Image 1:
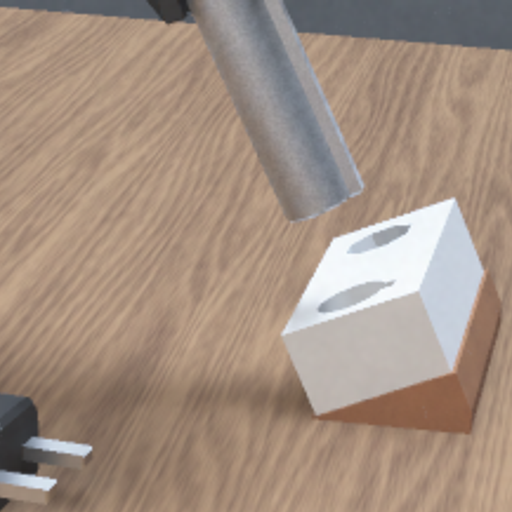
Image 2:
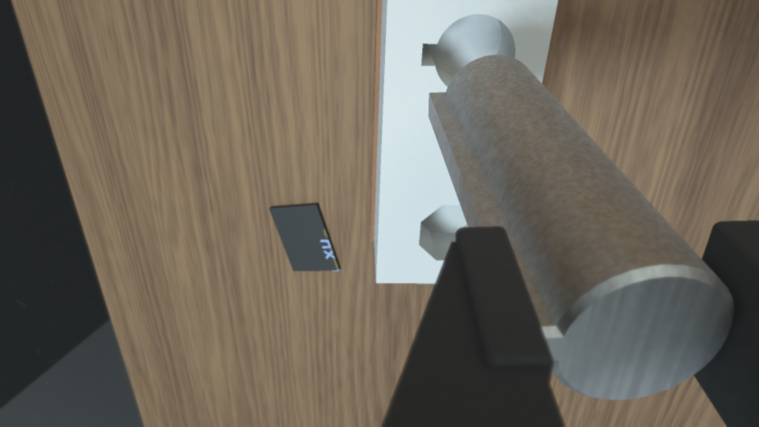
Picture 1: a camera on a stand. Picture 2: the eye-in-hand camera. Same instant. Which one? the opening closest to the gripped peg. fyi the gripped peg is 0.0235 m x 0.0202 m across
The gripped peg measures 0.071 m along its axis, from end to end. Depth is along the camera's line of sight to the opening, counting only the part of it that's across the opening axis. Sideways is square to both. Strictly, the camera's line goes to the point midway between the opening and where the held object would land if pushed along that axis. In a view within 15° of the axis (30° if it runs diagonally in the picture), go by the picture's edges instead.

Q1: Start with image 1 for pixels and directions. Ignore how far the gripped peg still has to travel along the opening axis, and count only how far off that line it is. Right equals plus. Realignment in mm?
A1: -1.9 mm

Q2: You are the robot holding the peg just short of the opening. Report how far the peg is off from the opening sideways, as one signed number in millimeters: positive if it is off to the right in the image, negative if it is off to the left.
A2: +1.9 mm

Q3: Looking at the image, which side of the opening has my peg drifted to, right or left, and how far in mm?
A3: Right, 1.9 mm

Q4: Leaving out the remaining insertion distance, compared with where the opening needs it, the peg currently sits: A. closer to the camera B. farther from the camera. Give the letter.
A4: B

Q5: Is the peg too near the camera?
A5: No

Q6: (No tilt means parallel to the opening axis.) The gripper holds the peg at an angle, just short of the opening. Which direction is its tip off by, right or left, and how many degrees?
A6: Right, 2 degrees
